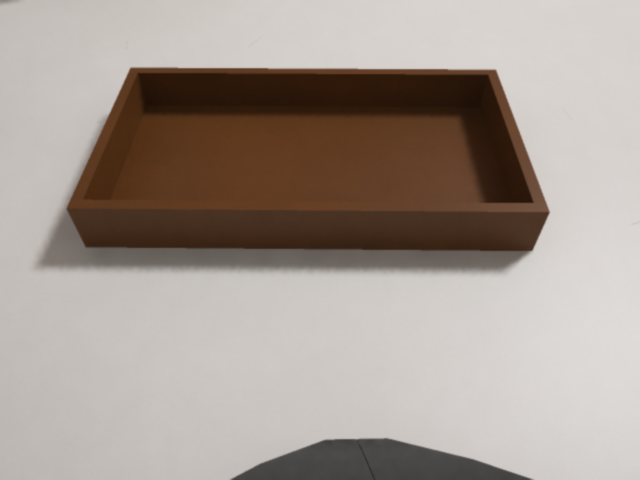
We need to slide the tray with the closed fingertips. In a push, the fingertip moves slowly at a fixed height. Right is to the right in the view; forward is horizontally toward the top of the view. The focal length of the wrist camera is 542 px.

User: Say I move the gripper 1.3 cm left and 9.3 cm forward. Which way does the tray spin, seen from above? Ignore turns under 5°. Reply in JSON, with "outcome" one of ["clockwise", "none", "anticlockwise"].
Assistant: {"outcome": "none"}
